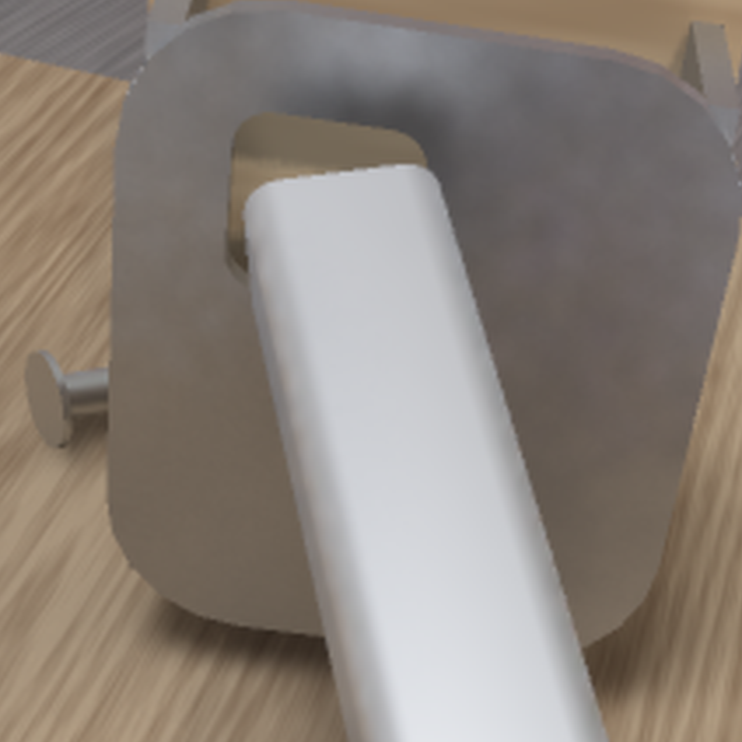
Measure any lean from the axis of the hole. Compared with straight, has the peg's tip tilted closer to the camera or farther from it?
Closer to the camera.
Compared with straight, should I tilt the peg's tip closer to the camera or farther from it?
Farther from the camera.
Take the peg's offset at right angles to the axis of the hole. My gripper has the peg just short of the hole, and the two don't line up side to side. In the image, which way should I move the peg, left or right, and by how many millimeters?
Left, 2.2 mm
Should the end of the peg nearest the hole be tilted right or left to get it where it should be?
right
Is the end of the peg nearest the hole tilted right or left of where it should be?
left
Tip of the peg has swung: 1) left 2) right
1
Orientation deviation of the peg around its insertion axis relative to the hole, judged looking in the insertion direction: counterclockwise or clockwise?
counterclockwise
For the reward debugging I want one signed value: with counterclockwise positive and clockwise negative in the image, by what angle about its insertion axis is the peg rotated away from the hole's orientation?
8.5°
